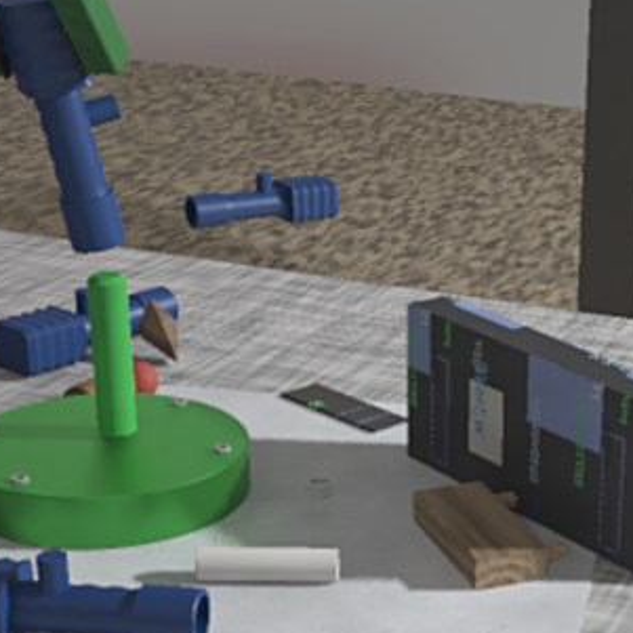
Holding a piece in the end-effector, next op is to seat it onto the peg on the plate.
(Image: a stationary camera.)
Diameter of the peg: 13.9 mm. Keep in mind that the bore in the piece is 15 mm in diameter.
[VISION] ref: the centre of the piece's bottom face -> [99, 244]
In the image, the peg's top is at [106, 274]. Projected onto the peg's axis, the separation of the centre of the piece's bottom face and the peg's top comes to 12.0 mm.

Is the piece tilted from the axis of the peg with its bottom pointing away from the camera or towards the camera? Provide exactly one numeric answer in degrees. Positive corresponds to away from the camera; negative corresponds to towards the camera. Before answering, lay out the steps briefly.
If it were straight, the piece would be seen about 75° from end-on
It's seen about 72° from end-on
Its upper end leans 75 - 72 = 3° towards the camera, so its bottom points away from the camera
So: 3
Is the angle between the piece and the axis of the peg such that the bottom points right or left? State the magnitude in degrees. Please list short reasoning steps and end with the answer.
Bottom at [99, 244]
50 mm back along its center line: [61, 107]
If it were straight, that would be at [89, 103]
The difference has a component of 28.3 px left
At about 3.06 px/mm, that's 28.3 / 3.06 = 9.2 mm
Its upper end leans asin(9.2 / 50) = 11° that way, so its bottom points right
So: 11° right
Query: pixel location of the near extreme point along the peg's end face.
[106, 278]
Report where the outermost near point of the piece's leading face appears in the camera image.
[100, 252]
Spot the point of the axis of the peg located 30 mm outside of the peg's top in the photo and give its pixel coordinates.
[100, 192]
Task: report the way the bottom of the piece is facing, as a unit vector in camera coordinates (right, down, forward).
[0.11, 0.87, 0.48]
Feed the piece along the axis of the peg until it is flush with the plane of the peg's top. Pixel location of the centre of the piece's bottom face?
[102, 276]
